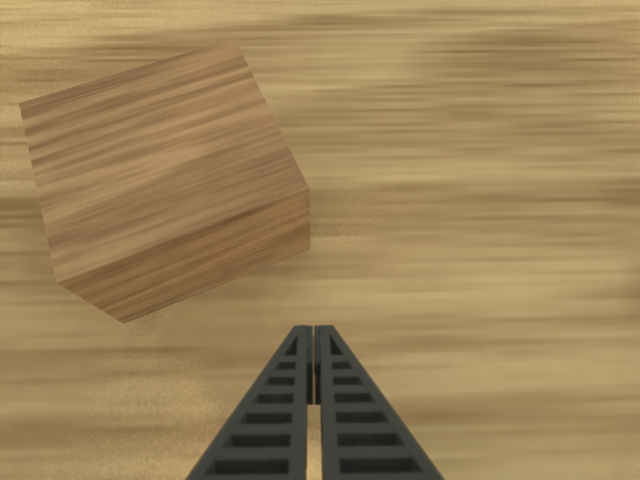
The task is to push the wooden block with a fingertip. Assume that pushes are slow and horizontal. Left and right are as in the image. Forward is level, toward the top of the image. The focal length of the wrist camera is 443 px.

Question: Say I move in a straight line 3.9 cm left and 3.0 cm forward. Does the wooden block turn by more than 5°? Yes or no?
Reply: Yes
